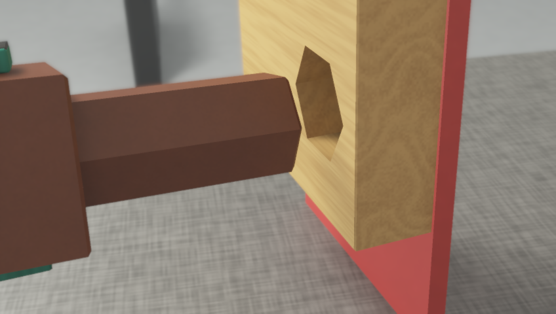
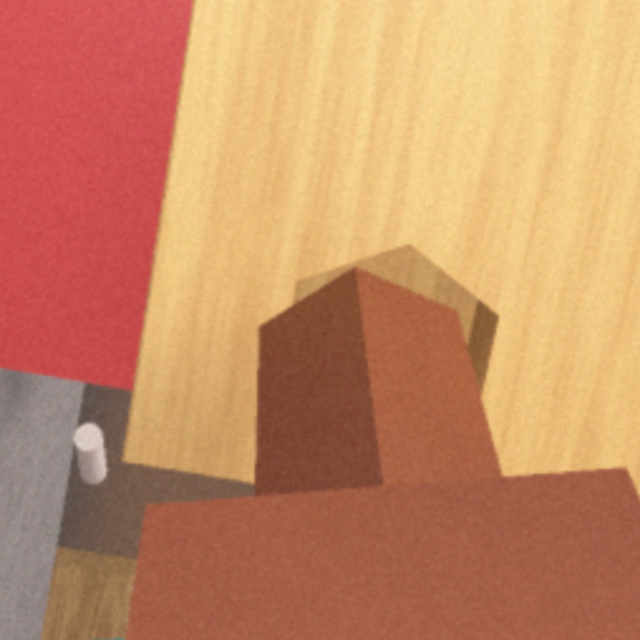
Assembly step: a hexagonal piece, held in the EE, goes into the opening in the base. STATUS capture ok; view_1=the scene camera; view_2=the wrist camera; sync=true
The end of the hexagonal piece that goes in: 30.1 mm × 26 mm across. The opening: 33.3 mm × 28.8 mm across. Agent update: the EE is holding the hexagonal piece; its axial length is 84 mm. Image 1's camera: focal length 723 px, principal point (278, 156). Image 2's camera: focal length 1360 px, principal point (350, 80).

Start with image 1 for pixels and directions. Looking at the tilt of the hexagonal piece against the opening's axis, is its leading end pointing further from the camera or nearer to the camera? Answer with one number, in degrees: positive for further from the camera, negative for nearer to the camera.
+4
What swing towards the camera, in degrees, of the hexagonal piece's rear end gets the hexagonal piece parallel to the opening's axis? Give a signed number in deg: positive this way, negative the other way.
-4
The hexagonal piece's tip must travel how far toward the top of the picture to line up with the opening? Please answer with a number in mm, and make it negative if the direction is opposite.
+3
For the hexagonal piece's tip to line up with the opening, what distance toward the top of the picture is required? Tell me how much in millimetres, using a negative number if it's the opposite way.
+3
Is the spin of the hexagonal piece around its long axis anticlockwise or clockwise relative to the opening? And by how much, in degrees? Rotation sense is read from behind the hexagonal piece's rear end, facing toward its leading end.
14 deg anticlockwise
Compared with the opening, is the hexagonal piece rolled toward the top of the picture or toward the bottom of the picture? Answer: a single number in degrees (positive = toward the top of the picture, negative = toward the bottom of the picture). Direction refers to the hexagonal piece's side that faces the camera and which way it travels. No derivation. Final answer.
+14
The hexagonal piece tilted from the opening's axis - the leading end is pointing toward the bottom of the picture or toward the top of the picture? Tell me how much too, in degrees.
2 deg down
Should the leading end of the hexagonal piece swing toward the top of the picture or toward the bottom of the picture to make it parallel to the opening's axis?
up
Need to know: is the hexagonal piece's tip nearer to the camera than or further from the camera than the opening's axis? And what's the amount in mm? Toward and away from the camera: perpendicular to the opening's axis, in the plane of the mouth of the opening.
4 mm further
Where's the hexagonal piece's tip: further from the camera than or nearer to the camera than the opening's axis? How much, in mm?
4 mm further
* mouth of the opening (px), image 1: (317, 103)
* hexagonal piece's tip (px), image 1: (281, 120)
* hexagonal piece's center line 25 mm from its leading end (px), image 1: (195, 133)
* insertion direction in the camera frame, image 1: [0.94, -0.19, 0.30]
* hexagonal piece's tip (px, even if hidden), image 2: (360, 365)
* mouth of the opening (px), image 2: (387, 352)
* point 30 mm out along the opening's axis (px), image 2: (392, 462)
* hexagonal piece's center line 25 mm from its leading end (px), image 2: (373, 472)
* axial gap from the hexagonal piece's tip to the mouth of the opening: 10 mm
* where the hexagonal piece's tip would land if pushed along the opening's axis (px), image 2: (360, 333)
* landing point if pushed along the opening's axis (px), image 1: (314, 114)
